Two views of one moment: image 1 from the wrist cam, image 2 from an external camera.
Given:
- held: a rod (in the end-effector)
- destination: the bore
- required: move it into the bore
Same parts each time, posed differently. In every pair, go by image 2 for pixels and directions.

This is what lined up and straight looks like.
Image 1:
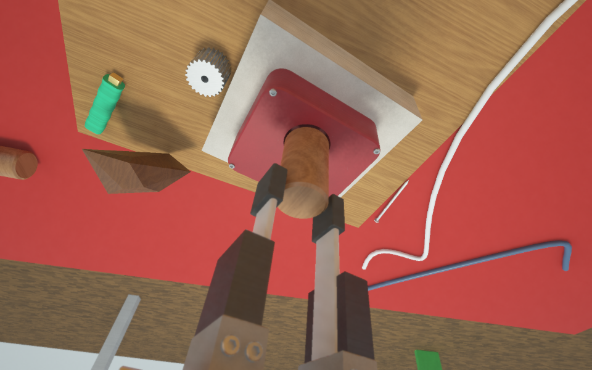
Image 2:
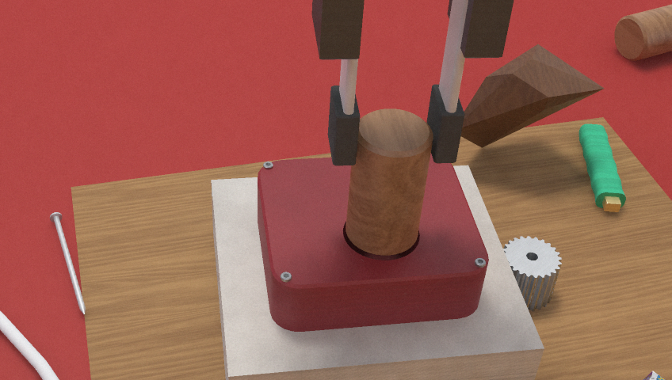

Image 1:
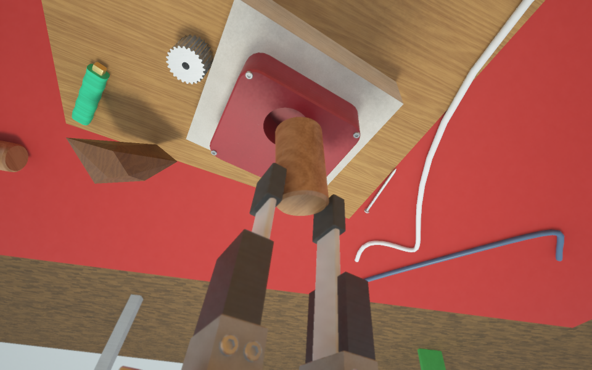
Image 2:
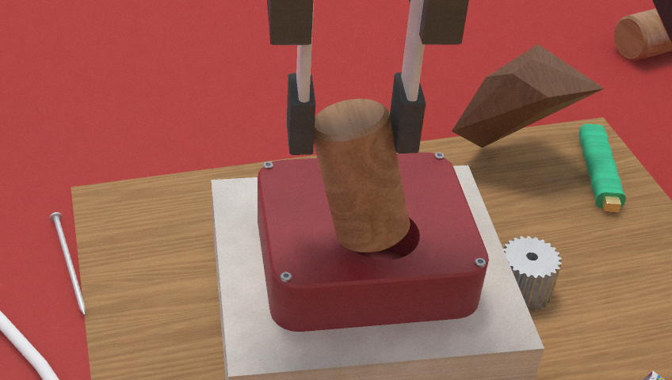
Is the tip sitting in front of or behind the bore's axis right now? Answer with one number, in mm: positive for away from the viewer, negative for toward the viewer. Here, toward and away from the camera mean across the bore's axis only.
-9.7
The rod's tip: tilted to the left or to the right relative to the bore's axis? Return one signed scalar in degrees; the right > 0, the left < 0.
15.3
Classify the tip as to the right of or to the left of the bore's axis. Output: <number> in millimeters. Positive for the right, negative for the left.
-3.2

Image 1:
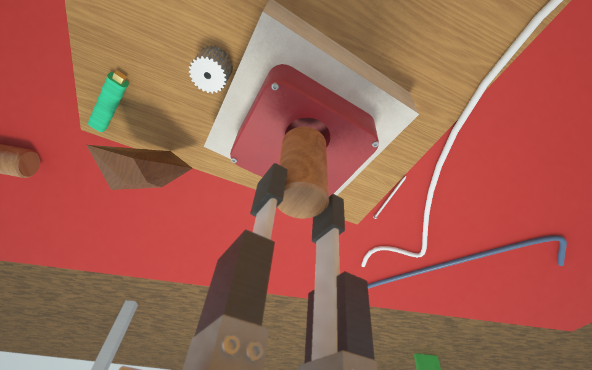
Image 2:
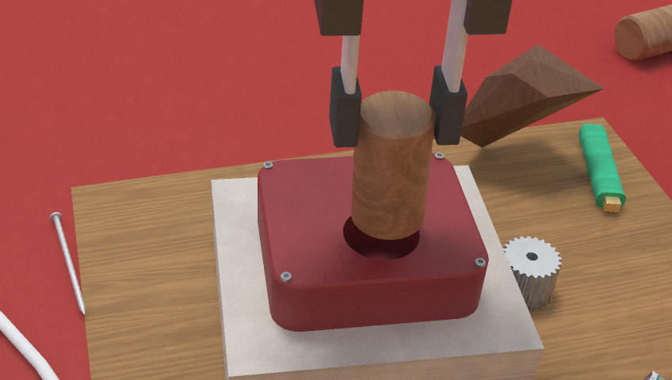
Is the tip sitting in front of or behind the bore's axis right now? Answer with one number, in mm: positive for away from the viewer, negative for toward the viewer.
1.1
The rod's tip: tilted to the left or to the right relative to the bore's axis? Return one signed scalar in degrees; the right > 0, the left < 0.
2.0
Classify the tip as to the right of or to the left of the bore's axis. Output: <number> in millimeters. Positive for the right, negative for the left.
1.7

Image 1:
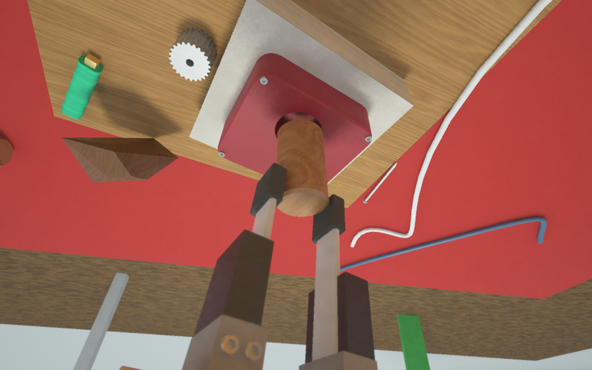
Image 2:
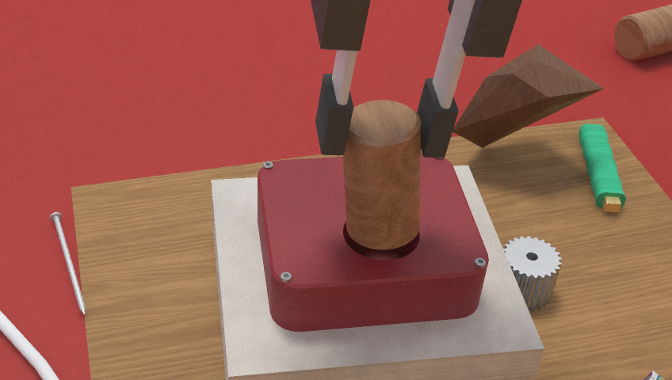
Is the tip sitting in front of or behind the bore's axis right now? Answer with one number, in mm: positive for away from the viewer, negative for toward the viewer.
-2.0
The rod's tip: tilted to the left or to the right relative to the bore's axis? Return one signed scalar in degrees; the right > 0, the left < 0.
6.2
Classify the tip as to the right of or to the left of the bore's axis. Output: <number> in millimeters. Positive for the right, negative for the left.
0.5

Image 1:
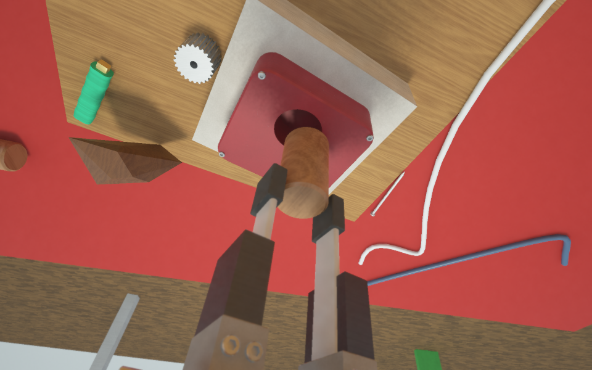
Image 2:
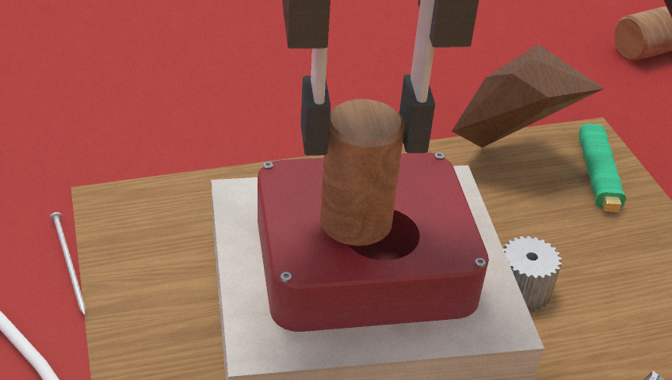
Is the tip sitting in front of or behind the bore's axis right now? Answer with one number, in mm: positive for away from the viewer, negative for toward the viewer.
2.4
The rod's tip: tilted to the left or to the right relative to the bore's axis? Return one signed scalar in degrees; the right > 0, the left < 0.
0.0
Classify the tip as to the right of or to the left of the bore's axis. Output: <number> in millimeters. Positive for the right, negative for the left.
-11.3
